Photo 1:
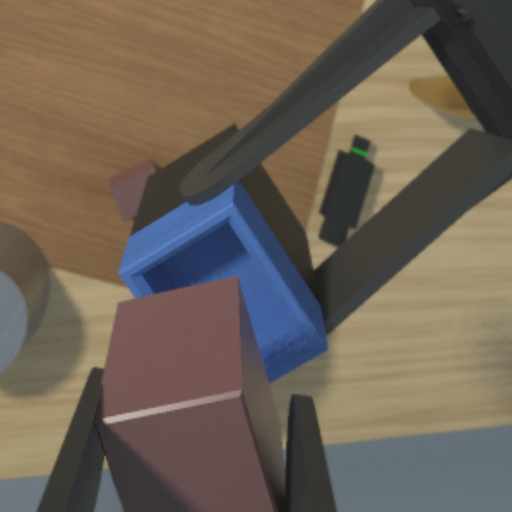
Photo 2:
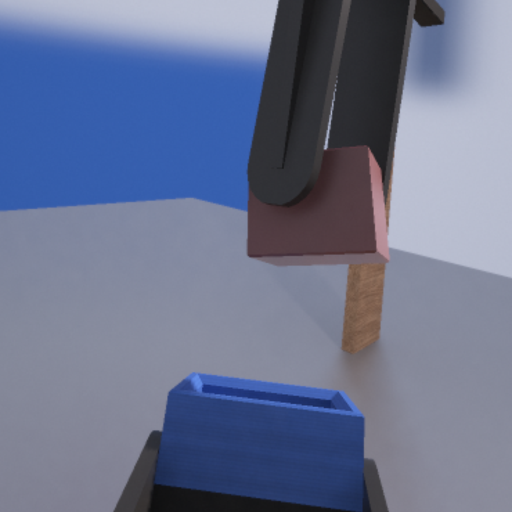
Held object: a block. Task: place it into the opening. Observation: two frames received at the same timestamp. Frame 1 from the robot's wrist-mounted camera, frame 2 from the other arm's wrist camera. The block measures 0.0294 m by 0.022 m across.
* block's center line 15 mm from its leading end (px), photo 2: (318, 196)
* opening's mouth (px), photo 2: (266, 390)
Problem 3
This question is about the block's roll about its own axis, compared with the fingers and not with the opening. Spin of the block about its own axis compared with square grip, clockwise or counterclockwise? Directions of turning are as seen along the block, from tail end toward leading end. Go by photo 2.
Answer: counterclockwise
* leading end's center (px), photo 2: (321, 260)
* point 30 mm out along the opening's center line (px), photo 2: (279, 248)
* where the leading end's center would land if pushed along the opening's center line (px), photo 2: (313, 398)
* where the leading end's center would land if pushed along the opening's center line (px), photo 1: (207, 267)
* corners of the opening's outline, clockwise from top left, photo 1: (140, 279), (228, 226), (305, 344), (216, 396)
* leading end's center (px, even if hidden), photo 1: (199, 359)
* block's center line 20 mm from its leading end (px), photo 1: (195, 470)
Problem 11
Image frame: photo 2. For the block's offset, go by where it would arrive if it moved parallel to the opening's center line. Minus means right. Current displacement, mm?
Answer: -10.3 mm
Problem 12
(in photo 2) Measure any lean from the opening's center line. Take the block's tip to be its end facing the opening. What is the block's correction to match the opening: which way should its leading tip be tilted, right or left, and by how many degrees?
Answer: Left, 5.8 degrees
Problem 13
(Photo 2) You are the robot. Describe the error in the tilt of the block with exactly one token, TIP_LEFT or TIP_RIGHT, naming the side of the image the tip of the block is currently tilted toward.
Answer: TIP_RIGHT
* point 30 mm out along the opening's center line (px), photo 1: (217, 423)
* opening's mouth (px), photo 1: (222, 311)
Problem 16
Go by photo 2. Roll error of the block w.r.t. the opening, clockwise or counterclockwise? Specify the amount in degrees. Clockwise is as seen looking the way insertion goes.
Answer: clockwise, 18.2°
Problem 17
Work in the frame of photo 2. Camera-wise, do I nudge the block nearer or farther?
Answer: farther
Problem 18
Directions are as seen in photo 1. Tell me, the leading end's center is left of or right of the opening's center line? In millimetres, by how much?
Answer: left, 3.9 mm
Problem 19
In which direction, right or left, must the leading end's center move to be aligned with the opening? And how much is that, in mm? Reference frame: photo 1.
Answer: right, 3.9 mm
